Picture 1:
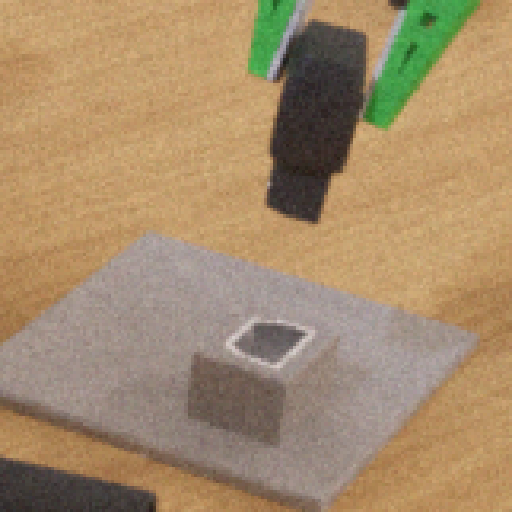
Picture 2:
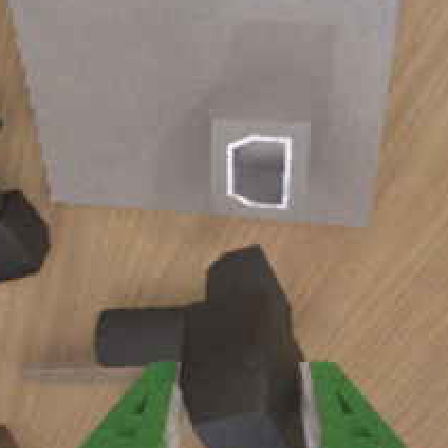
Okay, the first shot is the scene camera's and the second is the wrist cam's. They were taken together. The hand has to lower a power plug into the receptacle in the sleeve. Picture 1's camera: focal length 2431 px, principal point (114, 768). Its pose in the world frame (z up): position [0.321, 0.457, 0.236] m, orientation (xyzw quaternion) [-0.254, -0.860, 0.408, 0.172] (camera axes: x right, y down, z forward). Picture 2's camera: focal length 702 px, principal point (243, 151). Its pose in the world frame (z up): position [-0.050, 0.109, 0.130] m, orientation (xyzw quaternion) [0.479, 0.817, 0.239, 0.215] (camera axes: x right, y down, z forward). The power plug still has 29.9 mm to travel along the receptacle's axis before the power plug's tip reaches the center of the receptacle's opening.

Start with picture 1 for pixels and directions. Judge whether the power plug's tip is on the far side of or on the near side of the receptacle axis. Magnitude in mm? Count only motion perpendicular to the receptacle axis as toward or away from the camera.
1 mm to the near side
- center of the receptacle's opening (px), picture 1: (268, 340)
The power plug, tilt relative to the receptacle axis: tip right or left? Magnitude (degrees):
7° left
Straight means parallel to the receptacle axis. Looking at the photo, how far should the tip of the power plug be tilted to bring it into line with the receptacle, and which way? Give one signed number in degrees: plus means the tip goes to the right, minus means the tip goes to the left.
7°
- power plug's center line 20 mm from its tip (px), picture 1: (320, 99)
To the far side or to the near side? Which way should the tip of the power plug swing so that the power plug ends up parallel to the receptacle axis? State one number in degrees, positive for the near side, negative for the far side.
+3
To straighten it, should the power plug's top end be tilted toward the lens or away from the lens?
Away from the lens, 3 degrees.
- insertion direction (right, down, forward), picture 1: [-0.09, 0.79, 0.61]
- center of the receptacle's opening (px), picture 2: (258, 172)
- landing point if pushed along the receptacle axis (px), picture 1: (273, 343)
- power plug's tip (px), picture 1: (293, 198)
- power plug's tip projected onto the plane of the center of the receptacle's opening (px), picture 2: (264, 174)
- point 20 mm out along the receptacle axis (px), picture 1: (281, 245)
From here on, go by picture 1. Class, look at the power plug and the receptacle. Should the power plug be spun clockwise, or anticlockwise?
clockwise
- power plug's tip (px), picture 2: (247, 282)
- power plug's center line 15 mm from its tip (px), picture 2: (247, 354)
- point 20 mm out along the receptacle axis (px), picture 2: (247, 240)
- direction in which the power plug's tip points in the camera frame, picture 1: [-0.20, 0.74, 0.64]
